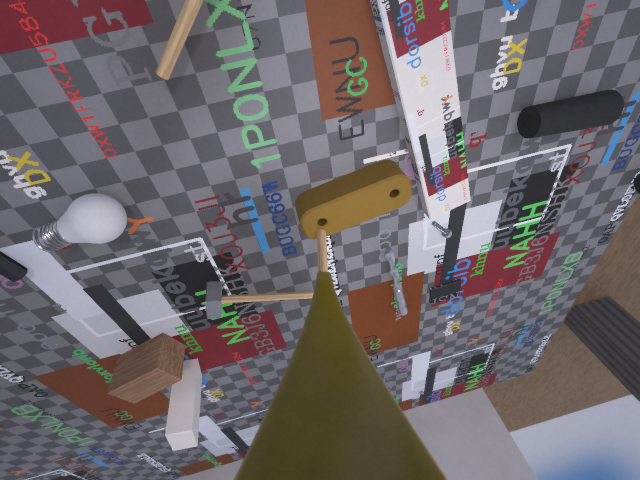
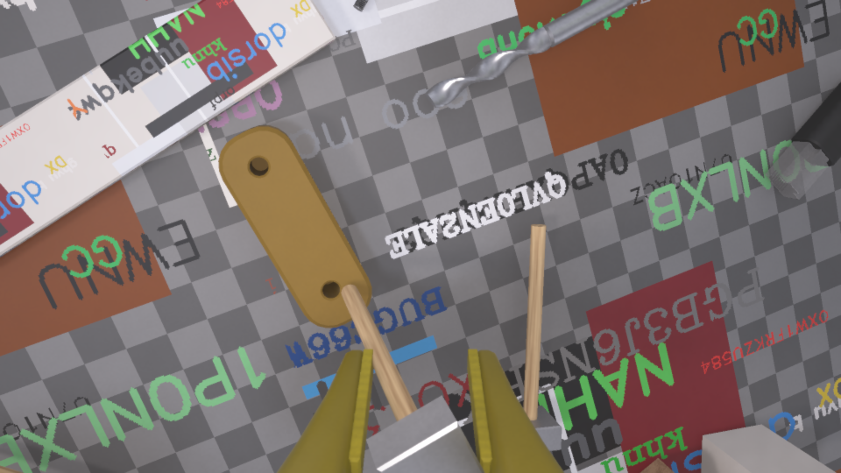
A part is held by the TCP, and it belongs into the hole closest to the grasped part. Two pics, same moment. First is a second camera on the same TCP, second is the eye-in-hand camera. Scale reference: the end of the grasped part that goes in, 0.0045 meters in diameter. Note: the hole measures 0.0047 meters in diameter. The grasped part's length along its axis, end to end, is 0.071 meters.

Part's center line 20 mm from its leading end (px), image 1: x=322, y=262
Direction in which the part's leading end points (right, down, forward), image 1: [-0.02, -0.68, 0.73]
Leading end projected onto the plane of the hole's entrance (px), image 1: x=320, y=230
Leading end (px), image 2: x=349, y=292
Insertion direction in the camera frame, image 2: [-0.22, -0.19, 0.96]
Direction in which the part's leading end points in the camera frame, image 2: [-0.30, -0.36, 0.88]
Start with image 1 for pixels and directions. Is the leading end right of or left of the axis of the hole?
Left
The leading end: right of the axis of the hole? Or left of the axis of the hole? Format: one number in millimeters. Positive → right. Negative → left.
-2
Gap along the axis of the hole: 2 mm
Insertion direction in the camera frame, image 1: [-0.21, -0.62, 0.75]
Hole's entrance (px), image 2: x=331, y=290
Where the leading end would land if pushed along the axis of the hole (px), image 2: x=348, y=289
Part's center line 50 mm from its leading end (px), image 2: x=401, y=402
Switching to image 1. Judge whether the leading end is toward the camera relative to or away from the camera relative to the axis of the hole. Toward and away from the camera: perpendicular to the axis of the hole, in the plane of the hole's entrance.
Away
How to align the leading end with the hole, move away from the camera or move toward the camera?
Toward
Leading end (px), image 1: x=321, y=232
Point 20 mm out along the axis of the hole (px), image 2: x=338, y=313
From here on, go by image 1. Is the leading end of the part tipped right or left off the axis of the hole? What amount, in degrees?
Right, 11.5 degrees
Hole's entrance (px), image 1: x=322, y=222
